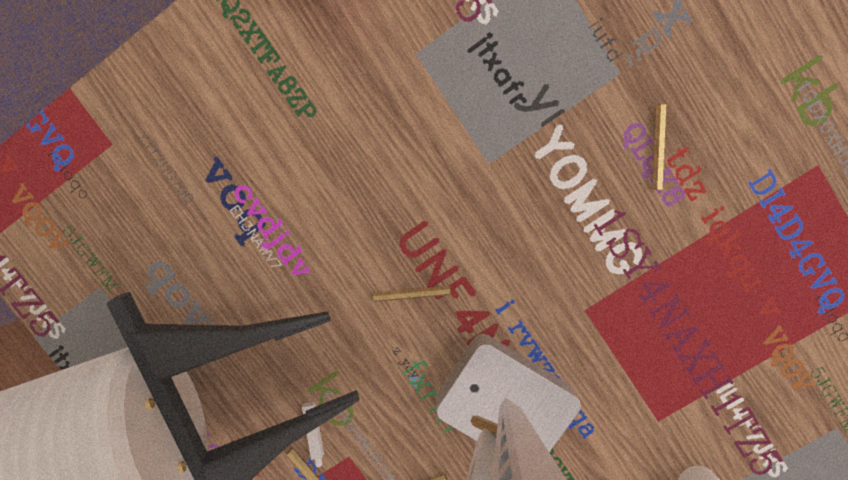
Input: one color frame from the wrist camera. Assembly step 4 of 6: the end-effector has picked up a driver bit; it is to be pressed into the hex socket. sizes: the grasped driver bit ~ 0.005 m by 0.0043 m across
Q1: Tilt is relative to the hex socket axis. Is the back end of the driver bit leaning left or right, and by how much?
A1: Right, 19°
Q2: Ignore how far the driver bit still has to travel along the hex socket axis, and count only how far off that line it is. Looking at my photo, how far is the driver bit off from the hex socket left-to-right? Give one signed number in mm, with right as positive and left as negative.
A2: -2.2 mm
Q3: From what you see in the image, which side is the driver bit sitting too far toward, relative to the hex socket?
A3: The left
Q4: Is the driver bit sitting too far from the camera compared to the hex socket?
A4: No
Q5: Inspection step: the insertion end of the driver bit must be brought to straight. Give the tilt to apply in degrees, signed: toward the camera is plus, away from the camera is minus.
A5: 21°
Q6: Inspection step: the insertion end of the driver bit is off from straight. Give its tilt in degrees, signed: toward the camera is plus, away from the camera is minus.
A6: -21°
